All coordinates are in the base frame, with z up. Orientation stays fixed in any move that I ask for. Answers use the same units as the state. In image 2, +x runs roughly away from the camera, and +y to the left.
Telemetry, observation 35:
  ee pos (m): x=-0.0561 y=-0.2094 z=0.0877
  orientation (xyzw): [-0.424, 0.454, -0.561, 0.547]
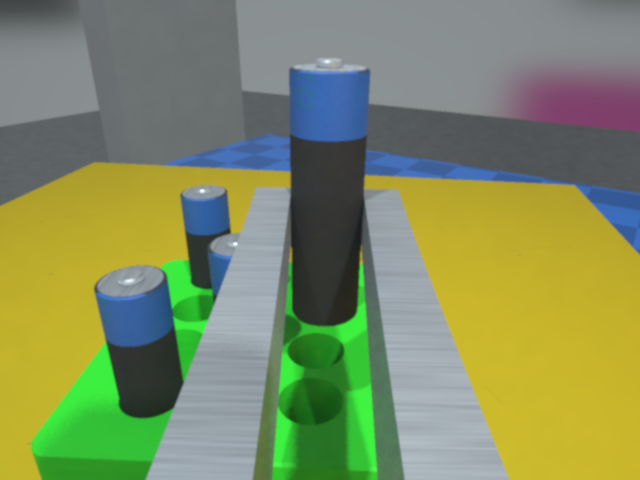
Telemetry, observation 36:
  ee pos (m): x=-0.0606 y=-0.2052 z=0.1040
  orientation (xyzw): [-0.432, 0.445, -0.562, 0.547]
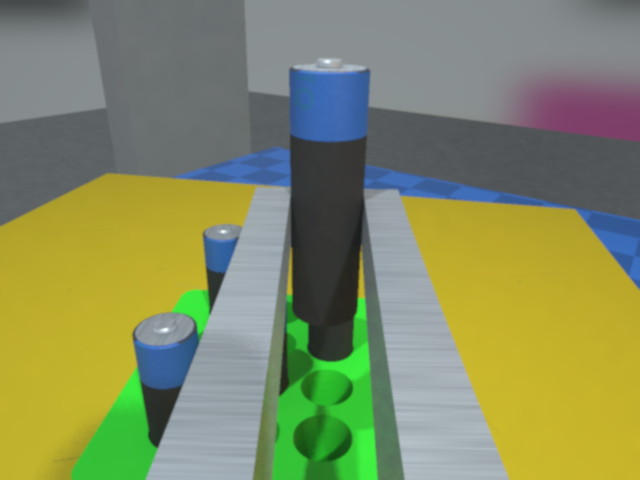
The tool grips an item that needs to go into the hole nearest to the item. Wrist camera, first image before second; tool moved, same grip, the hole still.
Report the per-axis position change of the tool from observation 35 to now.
x=-0.0045 y=0.0042 z=0.0163
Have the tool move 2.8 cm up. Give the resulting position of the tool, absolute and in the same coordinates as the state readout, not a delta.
x=-0.0606 y=-0.2052 z=0.1320
